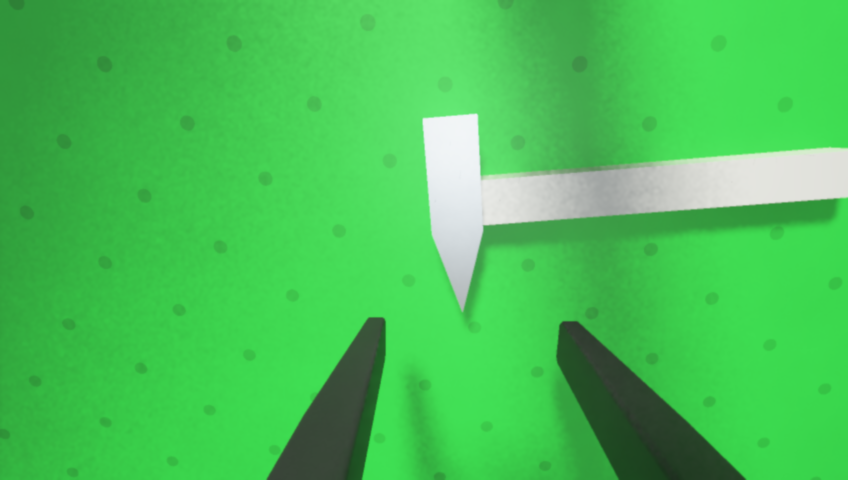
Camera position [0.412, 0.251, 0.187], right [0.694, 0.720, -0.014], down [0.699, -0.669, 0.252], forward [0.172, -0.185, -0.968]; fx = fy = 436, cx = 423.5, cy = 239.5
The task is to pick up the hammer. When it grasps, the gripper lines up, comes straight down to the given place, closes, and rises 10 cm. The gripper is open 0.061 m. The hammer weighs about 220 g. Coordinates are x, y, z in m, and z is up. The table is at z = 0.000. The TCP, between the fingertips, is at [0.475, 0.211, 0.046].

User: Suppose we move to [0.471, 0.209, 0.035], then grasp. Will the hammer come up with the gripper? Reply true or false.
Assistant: false

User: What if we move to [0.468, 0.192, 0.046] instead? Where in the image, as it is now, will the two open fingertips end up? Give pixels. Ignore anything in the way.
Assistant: [336, 357] and [505, 360]

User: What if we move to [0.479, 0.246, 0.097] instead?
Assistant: [483, 360] and [752, 366]
